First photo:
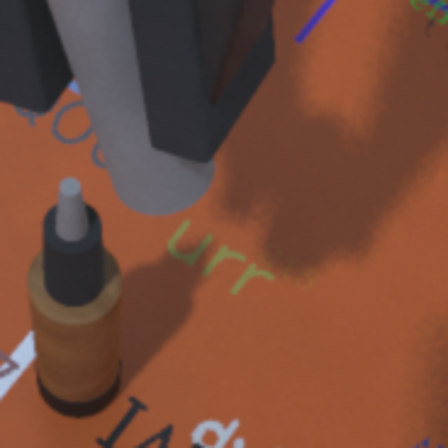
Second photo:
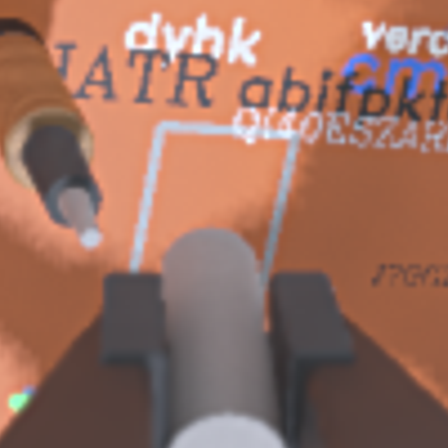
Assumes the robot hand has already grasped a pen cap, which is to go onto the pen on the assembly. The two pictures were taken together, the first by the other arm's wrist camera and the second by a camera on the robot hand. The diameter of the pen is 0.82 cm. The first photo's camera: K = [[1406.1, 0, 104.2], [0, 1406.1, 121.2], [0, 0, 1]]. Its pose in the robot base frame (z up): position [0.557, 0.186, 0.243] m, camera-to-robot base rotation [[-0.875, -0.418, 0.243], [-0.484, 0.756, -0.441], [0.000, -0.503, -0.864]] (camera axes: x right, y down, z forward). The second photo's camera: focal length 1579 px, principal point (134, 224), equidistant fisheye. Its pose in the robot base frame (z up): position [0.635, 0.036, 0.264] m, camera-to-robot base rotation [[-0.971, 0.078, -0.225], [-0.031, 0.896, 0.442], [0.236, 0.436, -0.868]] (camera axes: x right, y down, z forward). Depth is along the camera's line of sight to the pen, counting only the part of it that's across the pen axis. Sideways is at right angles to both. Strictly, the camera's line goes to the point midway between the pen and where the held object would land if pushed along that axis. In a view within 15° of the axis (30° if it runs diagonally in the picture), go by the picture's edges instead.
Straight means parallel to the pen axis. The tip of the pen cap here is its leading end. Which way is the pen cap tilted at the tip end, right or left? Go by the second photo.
Right
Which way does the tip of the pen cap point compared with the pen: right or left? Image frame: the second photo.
Right
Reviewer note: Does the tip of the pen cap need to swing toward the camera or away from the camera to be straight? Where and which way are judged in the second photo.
The tip needs to swing 7° toward the camera.
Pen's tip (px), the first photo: (70, 186)
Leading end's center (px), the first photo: (163, 173)
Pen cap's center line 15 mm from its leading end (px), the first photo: (137, 87)
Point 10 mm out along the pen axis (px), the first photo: (68, 144)
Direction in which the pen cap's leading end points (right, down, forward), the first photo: [0.20, 0.60, 0.78]
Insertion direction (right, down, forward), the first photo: [0.00, 0.50, 0.86]
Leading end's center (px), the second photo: (209, 269)
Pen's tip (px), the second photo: (91, 238)
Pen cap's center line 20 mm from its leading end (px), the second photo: (217, 357)
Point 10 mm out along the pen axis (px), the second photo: (109, 277)
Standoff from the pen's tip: 12.1 mm
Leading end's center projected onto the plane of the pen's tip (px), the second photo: (181, 224)
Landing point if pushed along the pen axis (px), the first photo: (159, 222)
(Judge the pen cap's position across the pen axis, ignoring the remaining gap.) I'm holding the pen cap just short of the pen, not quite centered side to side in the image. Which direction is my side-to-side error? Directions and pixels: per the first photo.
Rightward.
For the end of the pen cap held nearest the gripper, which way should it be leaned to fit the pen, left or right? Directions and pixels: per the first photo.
right
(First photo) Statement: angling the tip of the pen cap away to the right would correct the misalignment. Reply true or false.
false
